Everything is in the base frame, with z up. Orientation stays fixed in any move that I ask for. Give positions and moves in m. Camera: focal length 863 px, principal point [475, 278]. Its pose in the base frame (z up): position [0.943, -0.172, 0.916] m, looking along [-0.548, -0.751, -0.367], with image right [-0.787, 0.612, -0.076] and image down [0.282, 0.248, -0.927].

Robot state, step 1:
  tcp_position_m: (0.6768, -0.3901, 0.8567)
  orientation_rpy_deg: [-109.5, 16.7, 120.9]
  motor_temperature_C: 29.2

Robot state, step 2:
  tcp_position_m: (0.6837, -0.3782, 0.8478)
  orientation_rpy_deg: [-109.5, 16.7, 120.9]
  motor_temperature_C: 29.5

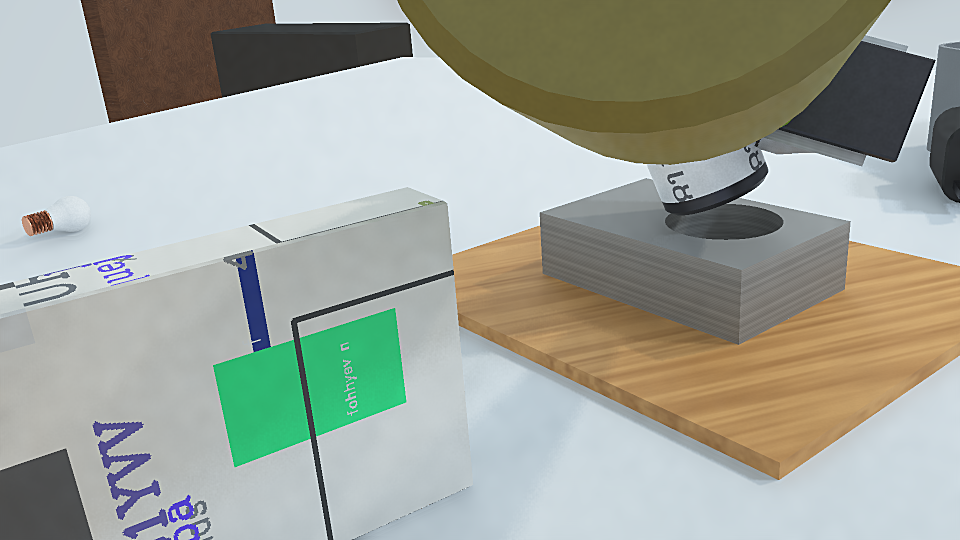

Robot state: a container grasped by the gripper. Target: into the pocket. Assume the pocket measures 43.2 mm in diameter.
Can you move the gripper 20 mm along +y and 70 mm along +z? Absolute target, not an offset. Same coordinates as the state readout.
(0.6837, -0.3582, 0.9178)
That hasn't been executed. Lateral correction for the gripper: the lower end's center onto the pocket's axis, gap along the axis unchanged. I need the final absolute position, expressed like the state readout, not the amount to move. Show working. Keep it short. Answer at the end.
Now at (0.6837, -0.3782, 0.8478)
Move by (0.0000, 0.0029, 0.0000)
x: 0.6837 + 0.0000 = 0.6837
y: -0.3782 + 0.0029 = -0.3753
z: 0.8478 + 0.0000 = 0.8478
Answer: (0.6837, -0.3753, 0.8478)
